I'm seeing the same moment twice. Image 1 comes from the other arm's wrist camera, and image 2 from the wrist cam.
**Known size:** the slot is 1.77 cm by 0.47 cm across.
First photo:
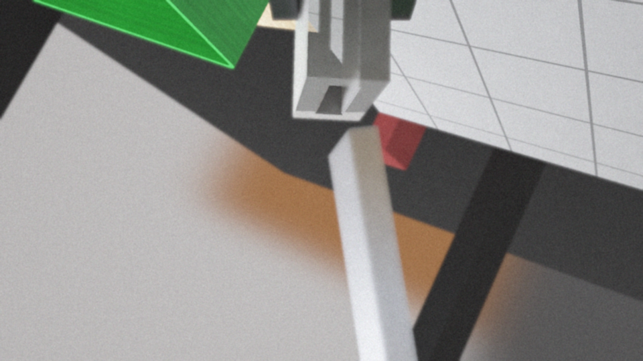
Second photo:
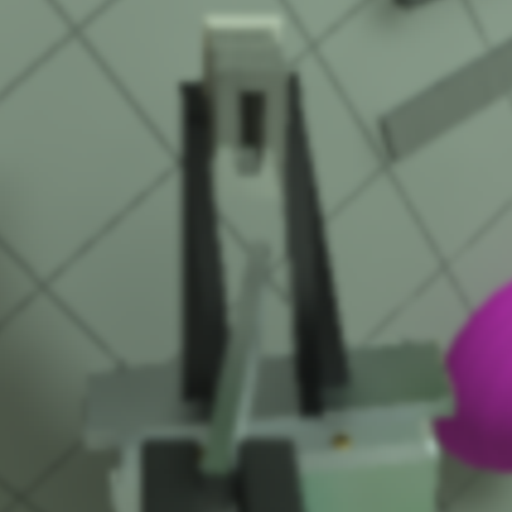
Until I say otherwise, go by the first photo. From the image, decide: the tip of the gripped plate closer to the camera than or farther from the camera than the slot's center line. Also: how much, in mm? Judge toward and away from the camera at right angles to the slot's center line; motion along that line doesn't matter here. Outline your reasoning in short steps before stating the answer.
The first photo: tip at (350, 141), slot at (336, 101)
The second photo: tip at (258, 277), slot at (251, 135)
Let g be the gap along the axis, d the offset away from the first photo's camera, and s the offset to the right in the first photo
s ≈ 2.3 mm
In the first photo it looks 5.1 mm out along the axis: 0.96 g + 0.27 d = 5.1
In the second photo it looks 26.6 mm out along the axis: 0.38 g - 0.92 d - 0.07 s = 26.6
Solving: g = 12.1 mm, d = -24.1 mm
Answer: closer, 24.1 mm
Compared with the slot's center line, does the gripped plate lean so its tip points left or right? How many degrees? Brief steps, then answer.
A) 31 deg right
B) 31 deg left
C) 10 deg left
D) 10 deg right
Tip at (350, 141)
20 mm back along its center line: (375, 295)
If it were straight, that would be at (348, 297)
The difference has a component of 27.5 px right
At about 7.96 px/mm, that's 27.5 / 7.96 = 3.5 mm
Its rear end leans asin(3.5 / 20) = 10° that way, so its tip points left
Answer: C
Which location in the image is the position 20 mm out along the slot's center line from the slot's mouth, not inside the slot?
(333, 216)
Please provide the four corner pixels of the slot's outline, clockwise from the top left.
(329, 86), (358, 87), (341, 114), (316, 113)
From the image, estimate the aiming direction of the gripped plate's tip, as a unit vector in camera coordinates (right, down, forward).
[-0.15, -0.98, 0.12]
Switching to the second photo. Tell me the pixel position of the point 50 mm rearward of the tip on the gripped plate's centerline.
(227, 440)
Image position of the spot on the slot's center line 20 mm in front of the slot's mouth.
(260, 179)
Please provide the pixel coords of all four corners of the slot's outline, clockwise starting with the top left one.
(240, 91), (265, 91), (261, 178), (237, 178)
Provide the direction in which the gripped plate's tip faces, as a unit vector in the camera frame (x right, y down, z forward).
[0.14, -0.52, 0.84]
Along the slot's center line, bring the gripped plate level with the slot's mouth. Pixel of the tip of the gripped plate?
(253, 248)
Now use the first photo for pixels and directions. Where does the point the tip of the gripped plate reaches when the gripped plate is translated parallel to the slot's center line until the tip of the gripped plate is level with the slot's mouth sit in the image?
(351, 53)
